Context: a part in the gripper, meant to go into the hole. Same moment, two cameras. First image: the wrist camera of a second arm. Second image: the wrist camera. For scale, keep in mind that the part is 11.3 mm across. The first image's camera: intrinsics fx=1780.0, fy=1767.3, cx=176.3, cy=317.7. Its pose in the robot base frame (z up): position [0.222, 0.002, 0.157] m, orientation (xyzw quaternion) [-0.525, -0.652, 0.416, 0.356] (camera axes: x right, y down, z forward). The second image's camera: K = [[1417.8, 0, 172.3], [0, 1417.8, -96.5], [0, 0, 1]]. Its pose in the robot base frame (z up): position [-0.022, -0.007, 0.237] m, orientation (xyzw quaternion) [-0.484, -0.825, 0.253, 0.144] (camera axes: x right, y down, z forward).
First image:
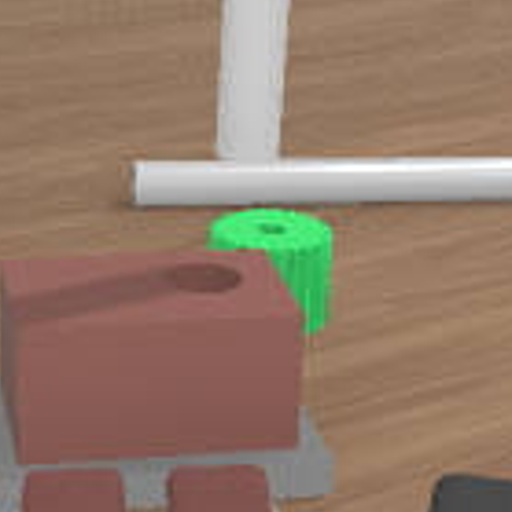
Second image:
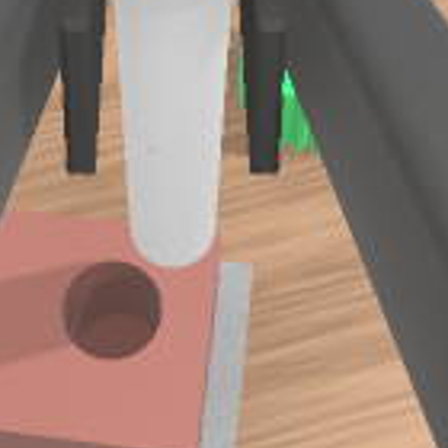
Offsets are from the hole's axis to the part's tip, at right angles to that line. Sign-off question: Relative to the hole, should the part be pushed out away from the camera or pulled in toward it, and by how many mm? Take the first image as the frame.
In toward the camera, 7.0 mm
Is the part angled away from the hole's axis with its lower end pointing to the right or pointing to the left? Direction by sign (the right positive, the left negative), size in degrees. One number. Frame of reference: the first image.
-1
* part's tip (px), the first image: (246, 154)
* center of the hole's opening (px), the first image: (203, 278)
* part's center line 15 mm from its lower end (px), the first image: (251, 74)
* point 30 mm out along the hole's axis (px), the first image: (209, 121)
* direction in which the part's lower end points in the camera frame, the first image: [-0.04, 0.91, 0.42]
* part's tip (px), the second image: (172, 226)
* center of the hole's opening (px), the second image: (112, 309)
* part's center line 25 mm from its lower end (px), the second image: (172, 153)
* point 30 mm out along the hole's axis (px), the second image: (101, 234)
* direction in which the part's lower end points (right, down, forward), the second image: [0.00, 0.54, 0.84]
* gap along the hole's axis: 2.19 cm
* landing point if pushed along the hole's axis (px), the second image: (173, 281)
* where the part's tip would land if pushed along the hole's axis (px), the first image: (241, 265)
